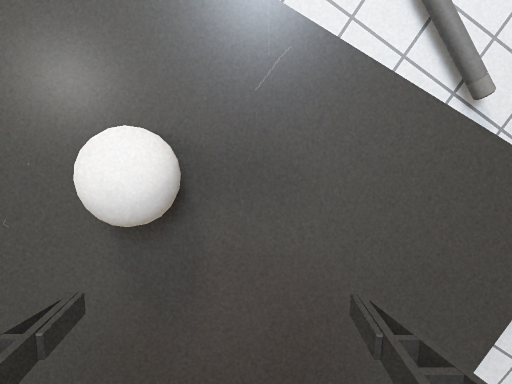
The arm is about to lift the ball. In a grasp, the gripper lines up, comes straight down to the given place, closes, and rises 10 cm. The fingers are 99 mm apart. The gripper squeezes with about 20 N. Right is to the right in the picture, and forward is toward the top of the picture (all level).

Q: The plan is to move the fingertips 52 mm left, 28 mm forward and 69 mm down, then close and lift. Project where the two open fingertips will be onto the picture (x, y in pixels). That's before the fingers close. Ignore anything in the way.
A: [42, 195] and [223, 197]

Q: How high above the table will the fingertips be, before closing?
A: 32 mm

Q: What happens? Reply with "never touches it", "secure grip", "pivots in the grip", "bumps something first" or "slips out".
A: secure grip

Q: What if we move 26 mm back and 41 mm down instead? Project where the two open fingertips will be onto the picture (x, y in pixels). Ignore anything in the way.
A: [126, 312] and [324, 313]

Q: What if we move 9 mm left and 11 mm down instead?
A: [76, 289] and [321, 290]
